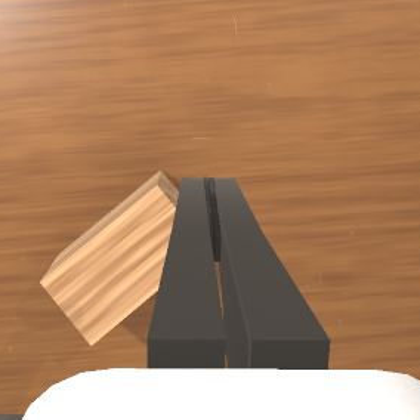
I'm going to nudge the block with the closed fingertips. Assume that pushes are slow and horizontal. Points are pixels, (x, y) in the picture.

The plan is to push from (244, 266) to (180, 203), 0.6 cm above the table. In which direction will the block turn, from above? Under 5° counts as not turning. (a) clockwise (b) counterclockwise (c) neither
b
